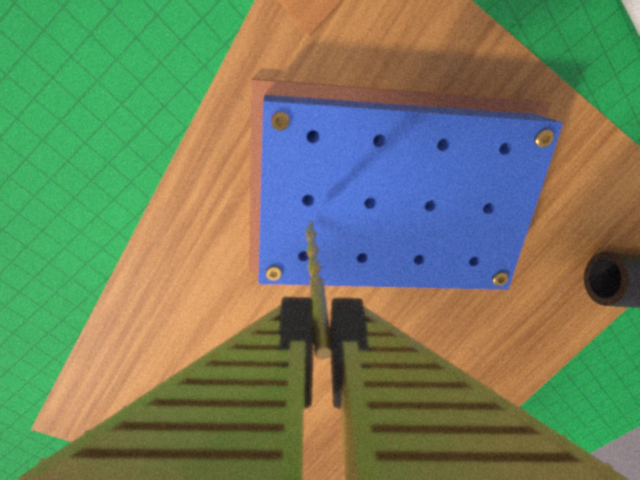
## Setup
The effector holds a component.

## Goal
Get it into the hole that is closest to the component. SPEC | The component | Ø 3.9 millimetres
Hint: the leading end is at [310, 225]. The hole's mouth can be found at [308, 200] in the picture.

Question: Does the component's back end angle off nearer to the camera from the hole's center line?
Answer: No
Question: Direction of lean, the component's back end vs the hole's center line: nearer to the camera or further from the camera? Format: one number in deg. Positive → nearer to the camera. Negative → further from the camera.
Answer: -1.8
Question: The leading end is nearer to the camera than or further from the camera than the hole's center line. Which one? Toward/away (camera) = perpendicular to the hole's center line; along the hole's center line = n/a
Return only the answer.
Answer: Further
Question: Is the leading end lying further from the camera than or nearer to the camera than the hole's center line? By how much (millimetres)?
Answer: Further, 5.7 mm
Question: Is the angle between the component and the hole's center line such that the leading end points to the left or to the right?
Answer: Right
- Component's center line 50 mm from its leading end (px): [320, 325]
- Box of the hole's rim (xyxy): [301, 194, 314, 206]
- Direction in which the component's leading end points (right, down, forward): [-0.05, -0.46, 0.88]
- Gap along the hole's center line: 8.6 mm
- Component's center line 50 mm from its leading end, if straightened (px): [327, 318]
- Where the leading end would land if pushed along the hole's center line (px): [309, 215]
